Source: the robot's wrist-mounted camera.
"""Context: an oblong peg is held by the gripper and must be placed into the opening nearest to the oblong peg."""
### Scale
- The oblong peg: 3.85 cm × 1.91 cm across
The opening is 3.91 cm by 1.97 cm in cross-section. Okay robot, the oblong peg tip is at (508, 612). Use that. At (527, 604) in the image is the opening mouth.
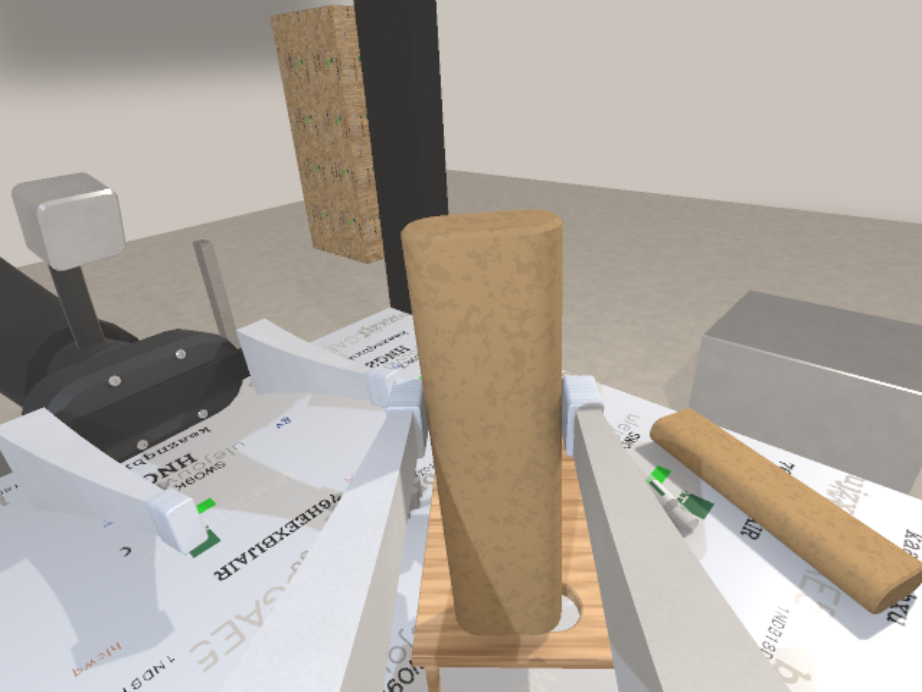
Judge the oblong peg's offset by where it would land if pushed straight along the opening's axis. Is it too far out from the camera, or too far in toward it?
Too far in toward the camera, 5 mm.

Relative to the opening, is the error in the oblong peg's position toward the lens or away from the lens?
Toward the lens

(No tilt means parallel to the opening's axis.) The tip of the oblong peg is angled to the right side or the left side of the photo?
It is angled to the right side.

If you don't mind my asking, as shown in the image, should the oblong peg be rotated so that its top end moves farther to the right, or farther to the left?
Its top end should move 2° farther to the right.

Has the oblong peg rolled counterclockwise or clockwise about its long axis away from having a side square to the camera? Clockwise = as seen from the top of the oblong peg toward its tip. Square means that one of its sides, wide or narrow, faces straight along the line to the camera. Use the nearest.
clockwise

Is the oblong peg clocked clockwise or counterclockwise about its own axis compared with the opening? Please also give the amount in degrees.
0°

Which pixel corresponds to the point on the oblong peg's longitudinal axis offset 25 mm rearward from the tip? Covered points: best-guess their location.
(504, 565)

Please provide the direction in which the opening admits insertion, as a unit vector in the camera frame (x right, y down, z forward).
[0.05, 0.88, 0.47]

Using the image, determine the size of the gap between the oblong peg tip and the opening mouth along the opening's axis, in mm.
2 mm

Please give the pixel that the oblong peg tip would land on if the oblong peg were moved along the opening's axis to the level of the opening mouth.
(508, 616)

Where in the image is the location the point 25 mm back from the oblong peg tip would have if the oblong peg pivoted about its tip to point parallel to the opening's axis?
(507, 565)

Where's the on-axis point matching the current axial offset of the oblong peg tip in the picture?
(527, 601)
